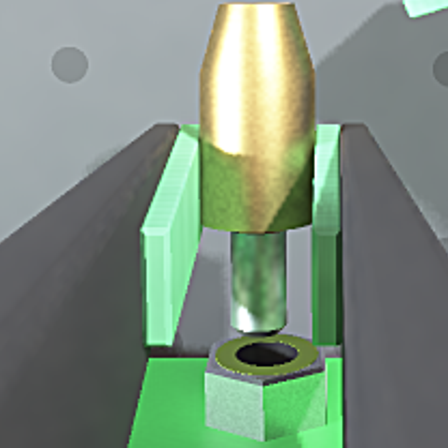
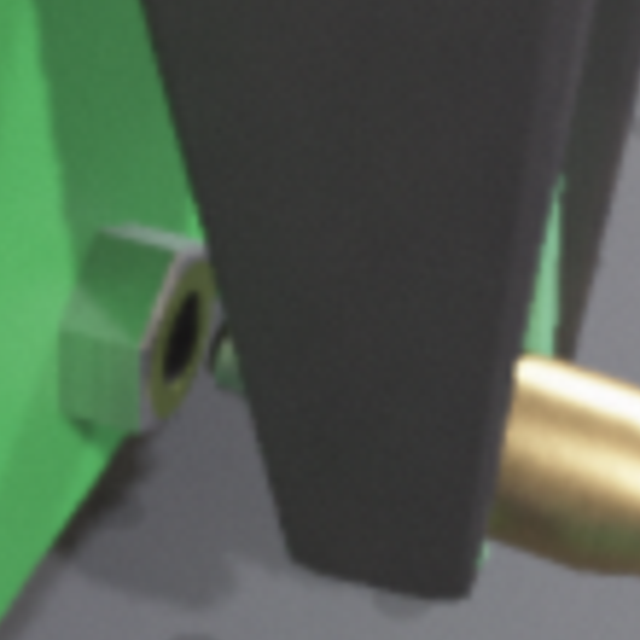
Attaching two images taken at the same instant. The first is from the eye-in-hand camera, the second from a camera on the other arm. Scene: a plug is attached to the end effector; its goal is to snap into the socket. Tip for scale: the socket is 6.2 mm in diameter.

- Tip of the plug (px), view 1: (259, 332)
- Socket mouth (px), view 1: (266, 353)
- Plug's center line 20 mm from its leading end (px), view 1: (257, 129)
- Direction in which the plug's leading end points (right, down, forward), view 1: [0.01, 1.00, -0.03]
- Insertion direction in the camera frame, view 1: [0.00, 1.00, 0.07]
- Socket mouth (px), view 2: (182, 339)
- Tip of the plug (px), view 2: (219, 343)
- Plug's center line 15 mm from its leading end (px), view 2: (447, 423)
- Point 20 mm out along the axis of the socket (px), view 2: (492, 422)
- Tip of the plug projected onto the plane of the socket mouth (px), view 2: (186, 334)
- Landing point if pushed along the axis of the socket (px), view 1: (259, 353)

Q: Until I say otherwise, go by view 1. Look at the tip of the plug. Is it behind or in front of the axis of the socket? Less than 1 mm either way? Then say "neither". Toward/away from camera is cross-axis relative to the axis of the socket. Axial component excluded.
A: neither

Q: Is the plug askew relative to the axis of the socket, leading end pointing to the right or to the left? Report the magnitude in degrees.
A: 0°

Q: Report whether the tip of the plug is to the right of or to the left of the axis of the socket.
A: Left

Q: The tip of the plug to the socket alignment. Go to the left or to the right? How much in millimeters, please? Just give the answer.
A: 0.7 mm right

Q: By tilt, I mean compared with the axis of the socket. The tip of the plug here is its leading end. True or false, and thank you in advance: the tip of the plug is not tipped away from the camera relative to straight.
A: True

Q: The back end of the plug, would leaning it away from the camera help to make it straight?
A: No
